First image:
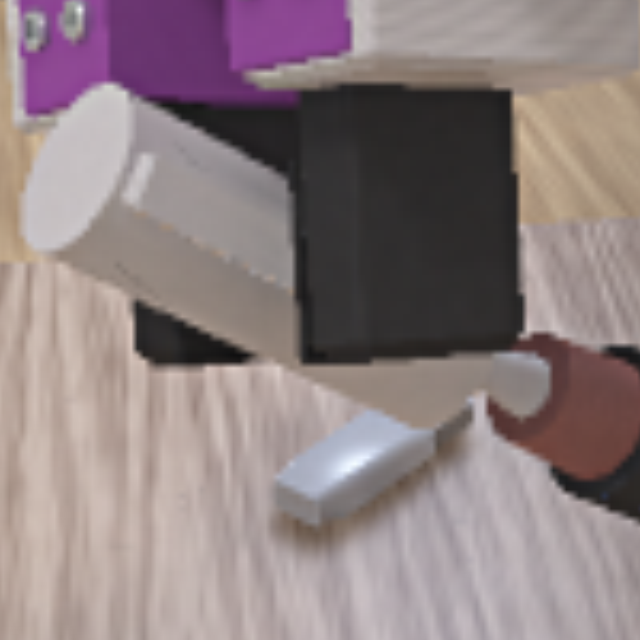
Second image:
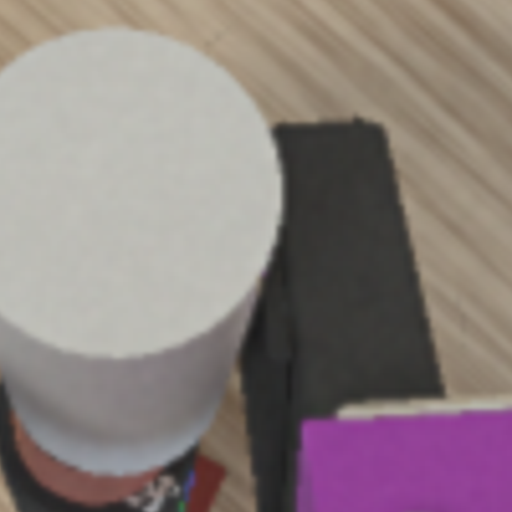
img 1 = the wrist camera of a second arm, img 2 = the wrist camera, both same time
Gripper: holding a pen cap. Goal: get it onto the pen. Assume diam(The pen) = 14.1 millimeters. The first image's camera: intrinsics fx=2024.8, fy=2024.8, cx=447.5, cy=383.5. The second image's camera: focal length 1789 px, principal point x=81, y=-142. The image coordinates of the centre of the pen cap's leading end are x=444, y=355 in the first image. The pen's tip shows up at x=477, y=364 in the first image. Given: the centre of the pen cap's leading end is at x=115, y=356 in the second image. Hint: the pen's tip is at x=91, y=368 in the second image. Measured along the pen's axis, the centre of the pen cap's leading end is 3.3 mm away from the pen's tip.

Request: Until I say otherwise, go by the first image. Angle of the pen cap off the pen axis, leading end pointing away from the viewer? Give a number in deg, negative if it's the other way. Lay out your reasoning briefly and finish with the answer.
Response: If it were straight, the pen cap would be seen about 52° from end-on
It's seen about 52° from end-on
Its tail end leans 52 - 52 = 0°
=> 0
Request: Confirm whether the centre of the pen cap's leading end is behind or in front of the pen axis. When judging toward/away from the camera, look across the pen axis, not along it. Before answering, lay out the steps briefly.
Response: The first image: leading end at x=444, y=355, pen at x=477, y=364
The second image: leading end at x=115, y=356, pen at x=91, y=368
Let g be the gap along the axis, d the offset away from the first image's camera, and s the offset downward in the first image
s ≈ 0.6 mm
In the first image it looks 3.6 mm out along the axis: 0.77 g + 0.63 d = 3.6
In the second image it looks 1.8 mm across the axis (right is positive): 0.95 d + 0.31 s = 1.8
Solving: g = 3.3 mm, d = 1.7 mm
=> Behind
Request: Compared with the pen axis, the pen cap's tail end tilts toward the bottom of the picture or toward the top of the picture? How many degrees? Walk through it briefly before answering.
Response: Leading end at x=444, y=355
30 mm back along its center line: x=225, y=244
If it were straight, that would be at x=222, y=256
The difference has a component of 12.4 px toward the top of the picture
At about 10.31 px/mm, that's 12.4 / 10.31 = 1.2 mm
Its tail end leans asin(1.2 / 30) = 2° that way, so its leading end points toward the bottom of the picture
=> 2° up
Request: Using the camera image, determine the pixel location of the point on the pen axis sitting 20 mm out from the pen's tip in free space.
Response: x=336, y=301
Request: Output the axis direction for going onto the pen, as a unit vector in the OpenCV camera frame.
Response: [0.71, 0.31, 0.63]
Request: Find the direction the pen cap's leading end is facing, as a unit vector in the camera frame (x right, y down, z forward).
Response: [0.71, 0.35, 0.62]
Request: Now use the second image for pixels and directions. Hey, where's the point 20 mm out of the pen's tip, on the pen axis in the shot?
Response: x=86, y=302
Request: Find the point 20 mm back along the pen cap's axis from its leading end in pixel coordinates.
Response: x=115, y=300
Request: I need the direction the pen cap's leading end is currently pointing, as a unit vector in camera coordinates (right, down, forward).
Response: [0.02, 0.43, 0.90]
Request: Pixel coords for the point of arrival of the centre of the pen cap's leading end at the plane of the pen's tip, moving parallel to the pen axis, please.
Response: x=115, y=366
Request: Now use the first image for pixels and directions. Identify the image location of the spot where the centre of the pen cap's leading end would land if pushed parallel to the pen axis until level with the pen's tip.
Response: x=465, y=365
